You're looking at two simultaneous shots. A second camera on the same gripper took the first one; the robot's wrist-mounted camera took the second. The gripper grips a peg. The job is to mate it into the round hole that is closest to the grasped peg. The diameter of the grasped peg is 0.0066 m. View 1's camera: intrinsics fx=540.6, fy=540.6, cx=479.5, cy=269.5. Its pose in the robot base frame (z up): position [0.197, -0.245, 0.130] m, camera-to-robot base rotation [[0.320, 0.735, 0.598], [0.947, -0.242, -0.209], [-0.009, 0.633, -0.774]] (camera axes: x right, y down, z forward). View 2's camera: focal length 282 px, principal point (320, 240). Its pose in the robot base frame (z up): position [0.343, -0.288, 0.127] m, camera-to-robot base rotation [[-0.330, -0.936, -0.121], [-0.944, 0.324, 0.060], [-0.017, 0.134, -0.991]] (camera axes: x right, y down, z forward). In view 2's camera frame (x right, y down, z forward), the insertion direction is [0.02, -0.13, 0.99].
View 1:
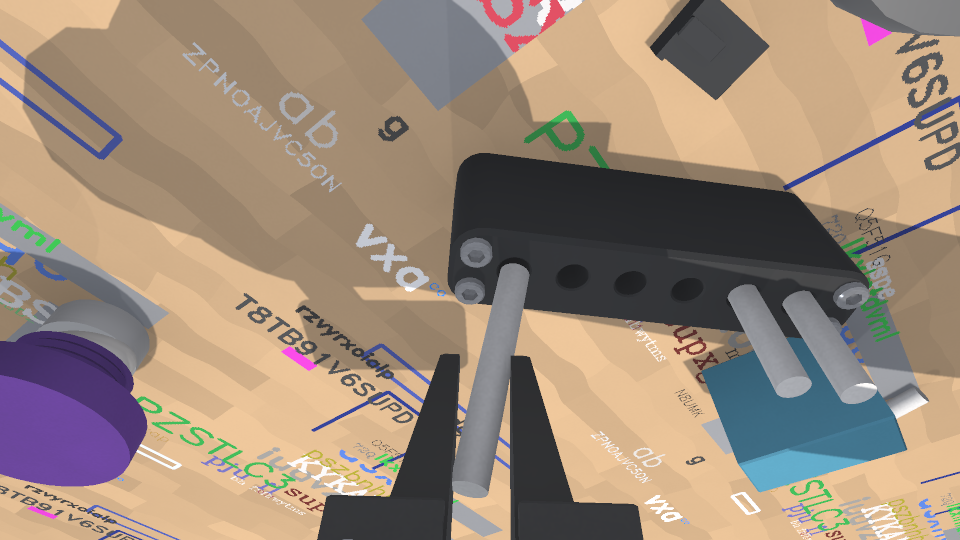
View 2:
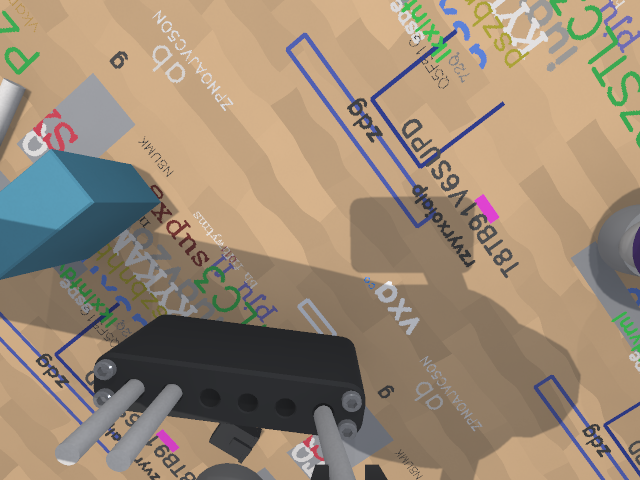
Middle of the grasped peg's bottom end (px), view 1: (514, 273)
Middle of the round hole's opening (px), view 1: (514, 271)
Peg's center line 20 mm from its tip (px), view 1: (499, 346)
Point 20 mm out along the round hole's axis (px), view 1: (518, 335)
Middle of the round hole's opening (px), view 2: (323, 413)
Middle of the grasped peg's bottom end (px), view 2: (322, 415)
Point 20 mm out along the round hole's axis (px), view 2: (322, 465)
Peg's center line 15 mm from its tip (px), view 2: (331, 445)
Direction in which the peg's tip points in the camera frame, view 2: [-0.17, 0.00, 0.99]
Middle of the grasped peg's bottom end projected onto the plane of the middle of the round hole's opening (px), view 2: (322, 413)
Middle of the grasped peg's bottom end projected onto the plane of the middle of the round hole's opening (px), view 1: (514, 271)
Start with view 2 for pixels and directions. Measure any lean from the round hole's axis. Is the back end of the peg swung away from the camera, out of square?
No
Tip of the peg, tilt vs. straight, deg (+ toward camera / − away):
-8°
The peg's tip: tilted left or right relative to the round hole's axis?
Left
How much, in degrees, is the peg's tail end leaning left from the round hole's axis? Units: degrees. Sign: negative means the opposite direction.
-11
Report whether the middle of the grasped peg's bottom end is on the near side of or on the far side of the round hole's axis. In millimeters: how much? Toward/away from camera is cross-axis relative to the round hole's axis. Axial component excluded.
0.0 mm
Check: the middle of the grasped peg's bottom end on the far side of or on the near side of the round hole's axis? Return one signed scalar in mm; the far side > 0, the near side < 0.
0.0
